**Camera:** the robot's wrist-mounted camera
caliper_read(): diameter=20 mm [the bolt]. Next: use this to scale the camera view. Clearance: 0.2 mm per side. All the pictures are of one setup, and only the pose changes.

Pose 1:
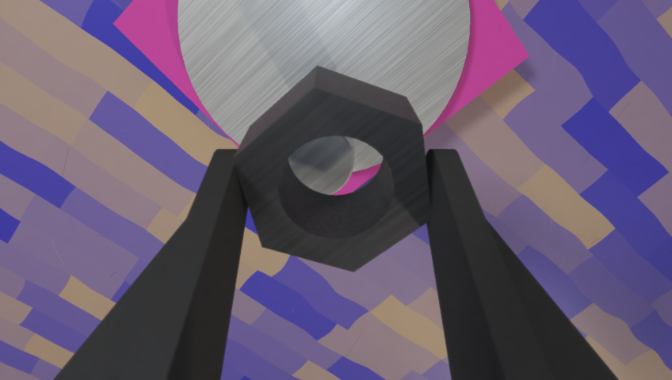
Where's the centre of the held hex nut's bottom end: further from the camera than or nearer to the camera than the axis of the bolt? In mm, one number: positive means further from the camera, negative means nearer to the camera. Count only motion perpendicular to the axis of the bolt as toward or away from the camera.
-5.4
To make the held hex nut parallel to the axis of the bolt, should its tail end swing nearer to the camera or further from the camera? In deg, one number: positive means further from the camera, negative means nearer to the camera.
-3

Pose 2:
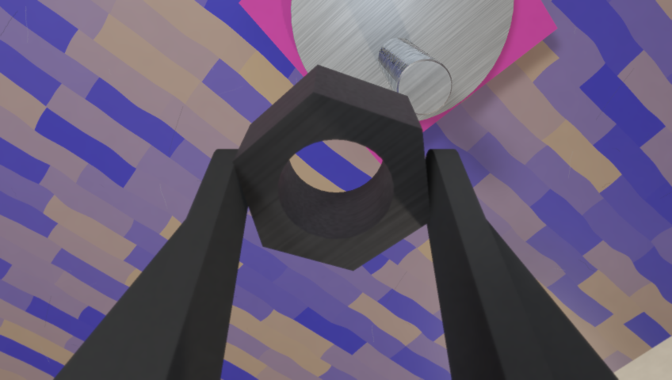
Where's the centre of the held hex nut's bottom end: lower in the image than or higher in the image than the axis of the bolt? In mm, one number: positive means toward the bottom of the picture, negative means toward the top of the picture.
0.2
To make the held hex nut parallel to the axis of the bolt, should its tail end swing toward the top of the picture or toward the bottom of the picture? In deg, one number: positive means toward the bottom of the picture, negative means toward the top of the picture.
-5

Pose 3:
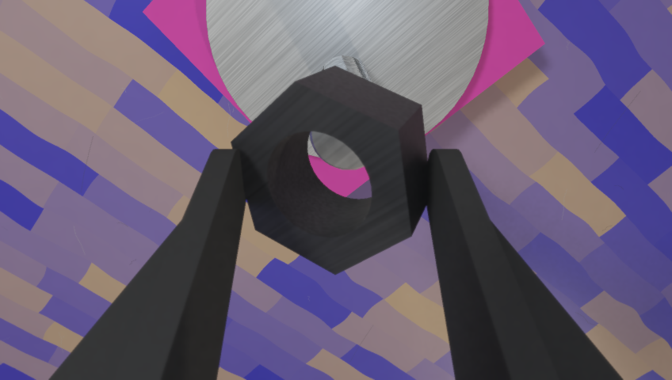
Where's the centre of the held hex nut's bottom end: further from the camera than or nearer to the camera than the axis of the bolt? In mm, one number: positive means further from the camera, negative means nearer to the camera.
0.0

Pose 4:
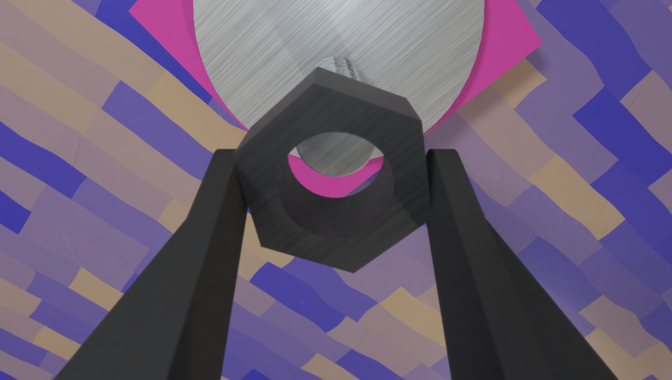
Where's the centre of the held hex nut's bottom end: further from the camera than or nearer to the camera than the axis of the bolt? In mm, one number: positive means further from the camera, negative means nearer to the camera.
0.0
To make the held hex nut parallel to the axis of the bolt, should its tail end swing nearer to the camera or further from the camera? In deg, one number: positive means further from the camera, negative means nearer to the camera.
0

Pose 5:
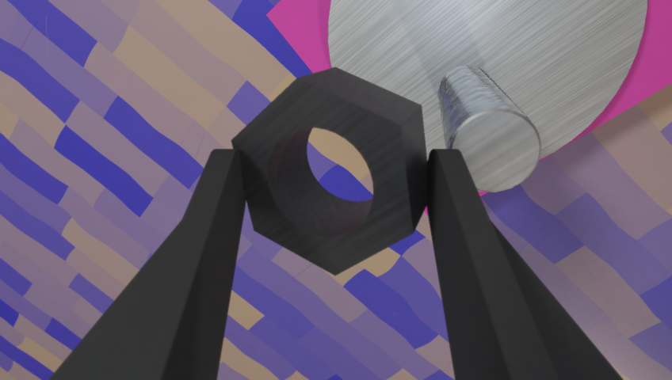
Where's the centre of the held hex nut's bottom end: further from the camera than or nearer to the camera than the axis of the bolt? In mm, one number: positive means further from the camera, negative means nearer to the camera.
-3.1
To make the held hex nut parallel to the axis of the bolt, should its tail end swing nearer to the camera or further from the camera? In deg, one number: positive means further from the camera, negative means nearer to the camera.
2

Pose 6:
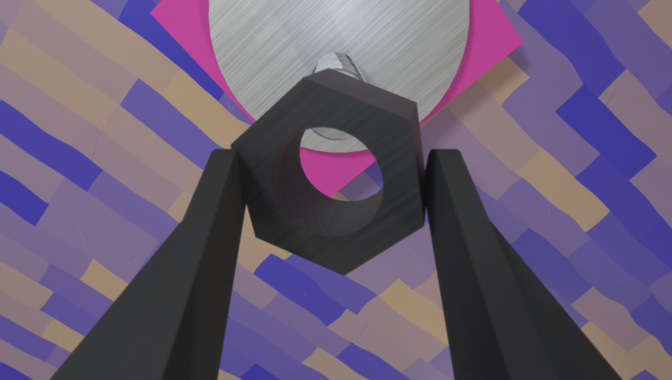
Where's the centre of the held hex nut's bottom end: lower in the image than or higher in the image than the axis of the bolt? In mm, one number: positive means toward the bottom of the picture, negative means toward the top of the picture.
6.0
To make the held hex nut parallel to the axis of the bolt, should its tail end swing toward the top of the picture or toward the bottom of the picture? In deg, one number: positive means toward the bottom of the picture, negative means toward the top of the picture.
0

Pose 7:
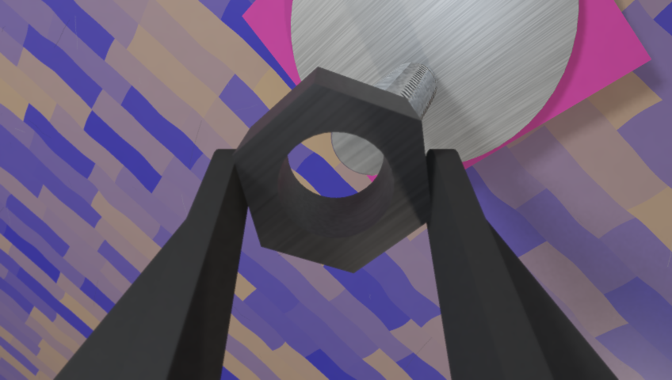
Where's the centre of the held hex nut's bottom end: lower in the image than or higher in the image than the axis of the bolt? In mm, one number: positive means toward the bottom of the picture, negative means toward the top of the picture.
-2.8
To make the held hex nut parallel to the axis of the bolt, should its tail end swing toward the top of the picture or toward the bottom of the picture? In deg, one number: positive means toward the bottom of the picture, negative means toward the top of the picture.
0

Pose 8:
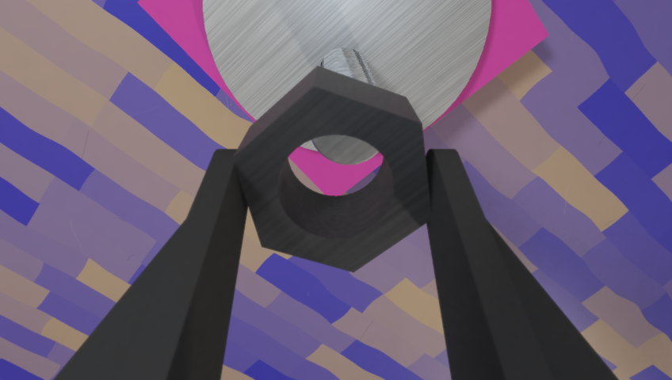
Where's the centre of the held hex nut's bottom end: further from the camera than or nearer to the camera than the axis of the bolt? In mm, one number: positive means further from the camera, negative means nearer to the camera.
1.5
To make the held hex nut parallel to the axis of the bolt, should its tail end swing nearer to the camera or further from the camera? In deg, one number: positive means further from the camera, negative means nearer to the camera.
-1
